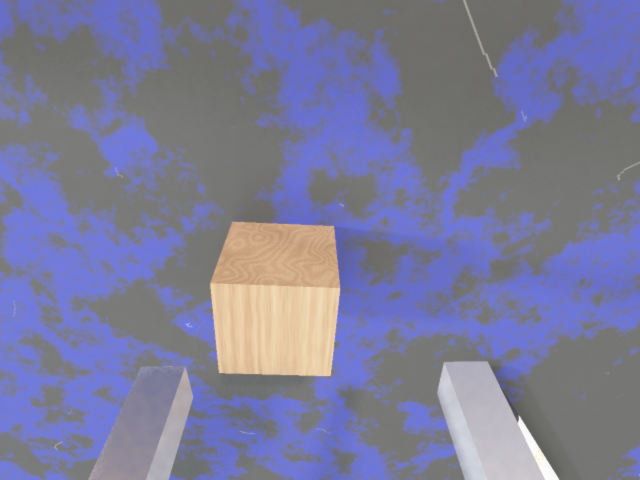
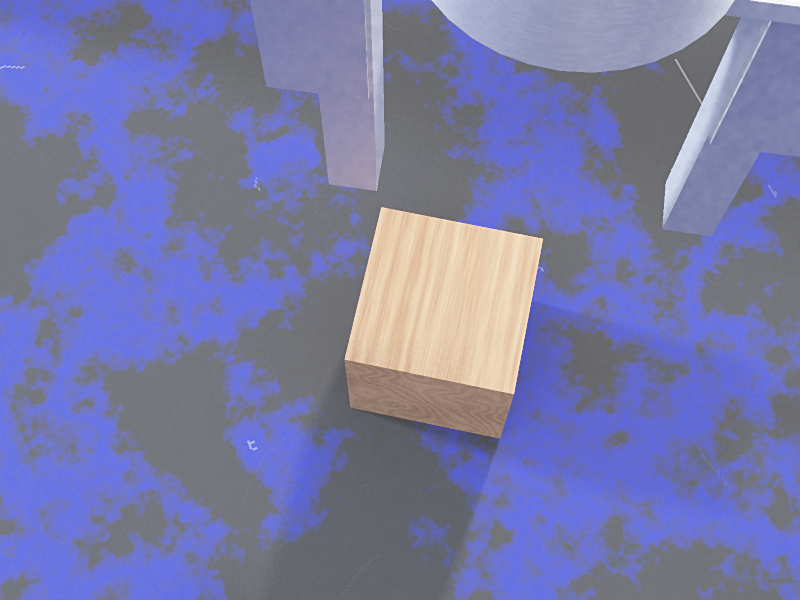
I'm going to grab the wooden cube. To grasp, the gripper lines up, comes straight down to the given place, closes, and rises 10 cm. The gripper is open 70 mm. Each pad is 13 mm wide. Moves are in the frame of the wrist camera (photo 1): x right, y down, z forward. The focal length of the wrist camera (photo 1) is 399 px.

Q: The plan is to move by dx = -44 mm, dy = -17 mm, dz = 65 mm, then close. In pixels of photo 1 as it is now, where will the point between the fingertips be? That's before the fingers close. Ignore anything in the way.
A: (218, 288)

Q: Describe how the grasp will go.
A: A finger hits the wooden cube on the way in.
